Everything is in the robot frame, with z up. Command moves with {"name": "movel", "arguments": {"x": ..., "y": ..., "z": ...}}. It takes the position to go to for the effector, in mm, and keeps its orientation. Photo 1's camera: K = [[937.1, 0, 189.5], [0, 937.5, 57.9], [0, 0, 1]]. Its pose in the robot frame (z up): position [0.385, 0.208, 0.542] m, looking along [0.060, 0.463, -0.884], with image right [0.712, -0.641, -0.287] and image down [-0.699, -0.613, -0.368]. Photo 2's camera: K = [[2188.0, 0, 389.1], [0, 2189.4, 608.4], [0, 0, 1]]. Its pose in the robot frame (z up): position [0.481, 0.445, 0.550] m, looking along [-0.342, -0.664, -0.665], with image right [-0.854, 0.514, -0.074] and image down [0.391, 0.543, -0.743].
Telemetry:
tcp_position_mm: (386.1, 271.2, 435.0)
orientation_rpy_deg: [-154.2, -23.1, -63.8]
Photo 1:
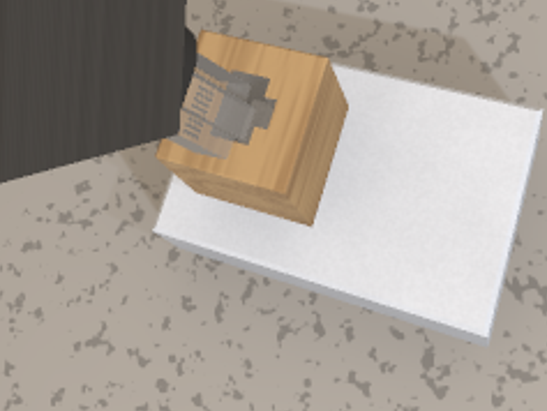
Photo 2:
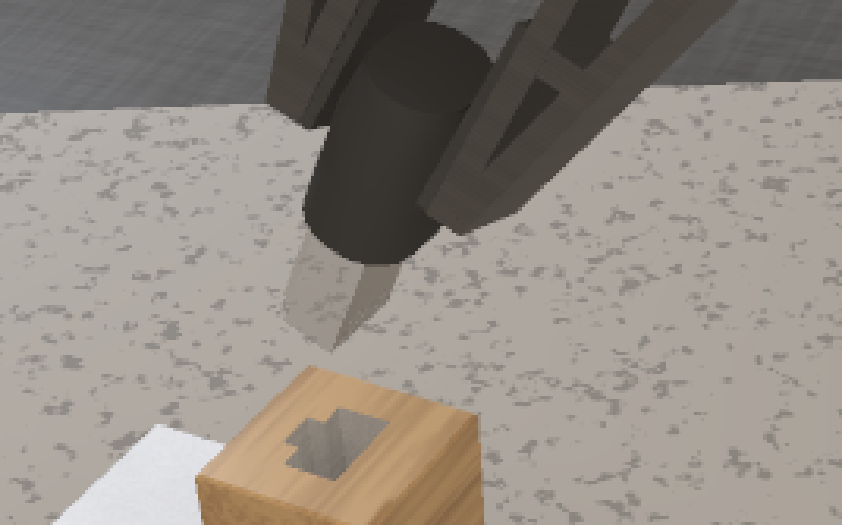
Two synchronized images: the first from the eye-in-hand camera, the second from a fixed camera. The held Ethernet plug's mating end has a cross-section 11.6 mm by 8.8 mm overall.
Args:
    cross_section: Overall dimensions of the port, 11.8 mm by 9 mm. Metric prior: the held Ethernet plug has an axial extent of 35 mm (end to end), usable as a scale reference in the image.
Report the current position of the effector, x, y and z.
(386.1, 271.2, 435.0)
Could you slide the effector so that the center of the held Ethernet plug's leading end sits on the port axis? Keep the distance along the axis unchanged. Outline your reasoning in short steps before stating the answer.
Now at (386.1, 271.2, 435.0)
Move by (4.0, 5.3, 0.0)
x: 386.1 + 4.0 = 390.1
y: 271.2 + 5.3 = 276.5
z: 435.0 + 0.0 = 435.0
Answer: {"name": "movel", "arguments": {"x": 390.1, "y": 276.5, "z": 435.0}}
